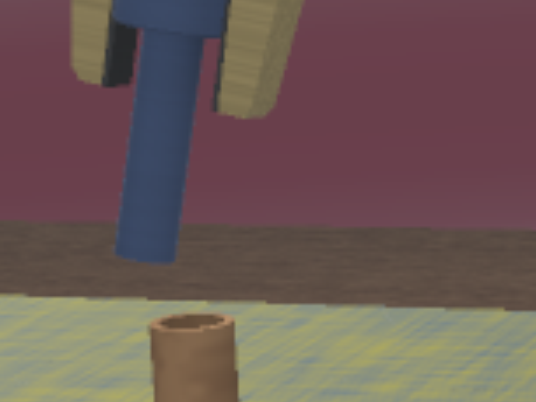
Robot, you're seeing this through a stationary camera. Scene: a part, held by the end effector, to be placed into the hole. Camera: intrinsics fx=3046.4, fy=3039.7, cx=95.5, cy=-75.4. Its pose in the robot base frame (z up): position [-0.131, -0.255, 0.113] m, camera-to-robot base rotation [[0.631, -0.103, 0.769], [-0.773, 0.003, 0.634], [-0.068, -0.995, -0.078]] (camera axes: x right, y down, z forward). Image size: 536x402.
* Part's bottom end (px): [144, 256]
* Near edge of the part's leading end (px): [144, 262]
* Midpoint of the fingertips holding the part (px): [170, 98]
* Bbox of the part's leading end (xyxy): [113, 249, 175, 263]
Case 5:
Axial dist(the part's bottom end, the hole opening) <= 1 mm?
No
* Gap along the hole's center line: 0.011 m
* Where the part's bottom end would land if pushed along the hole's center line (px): [150, 335]
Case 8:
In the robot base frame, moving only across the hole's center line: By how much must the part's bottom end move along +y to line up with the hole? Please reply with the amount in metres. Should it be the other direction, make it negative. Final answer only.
0.000
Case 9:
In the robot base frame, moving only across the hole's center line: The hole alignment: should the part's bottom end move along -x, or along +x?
+x
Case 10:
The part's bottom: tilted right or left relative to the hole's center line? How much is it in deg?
Left, 11°
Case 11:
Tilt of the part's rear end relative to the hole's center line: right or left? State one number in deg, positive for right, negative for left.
11
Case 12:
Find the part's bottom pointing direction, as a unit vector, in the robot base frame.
[-0.11, 0.16, -0.98]
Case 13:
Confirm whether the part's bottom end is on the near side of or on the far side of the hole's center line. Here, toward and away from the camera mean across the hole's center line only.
Near side
